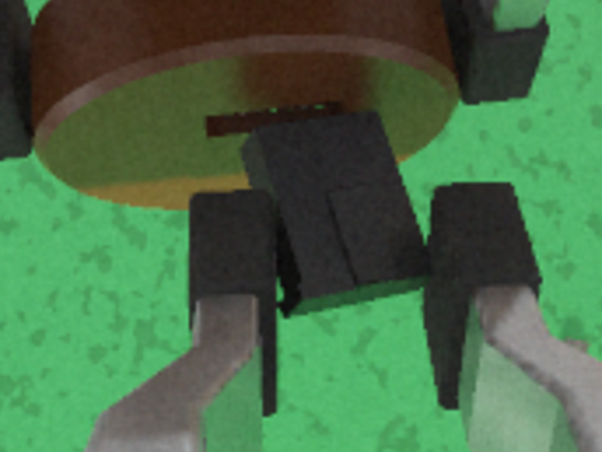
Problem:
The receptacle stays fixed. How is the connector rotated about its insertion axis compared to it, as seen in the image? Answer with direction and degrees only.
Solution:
clockwise 19 degrees

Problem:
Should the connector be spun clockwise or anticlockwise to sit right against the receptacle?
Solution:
anticlockwise

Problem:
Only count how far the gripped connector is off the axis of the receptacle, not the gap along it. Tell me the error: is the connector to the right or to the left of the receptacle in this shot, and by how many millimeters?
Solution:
To the right, 3.9 millimeters

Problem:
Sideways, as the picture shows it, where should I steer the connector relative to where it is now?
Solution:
Further left

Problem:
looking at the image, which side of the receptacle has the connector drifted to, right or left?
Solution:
right

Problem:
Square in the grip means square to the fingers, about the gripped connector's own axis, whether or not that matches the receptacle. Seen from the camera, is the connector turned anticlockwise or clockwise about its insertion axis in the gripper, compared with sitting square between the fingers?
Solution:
Clockwise

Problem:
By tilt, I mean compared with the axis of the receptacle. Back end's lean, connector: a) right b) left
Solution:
a

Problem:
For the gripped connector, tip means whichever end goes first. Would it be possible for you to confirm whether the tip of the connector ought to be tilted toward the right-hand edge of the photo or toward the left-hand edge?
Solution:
It ought to be tilted toward the right-hand edge.
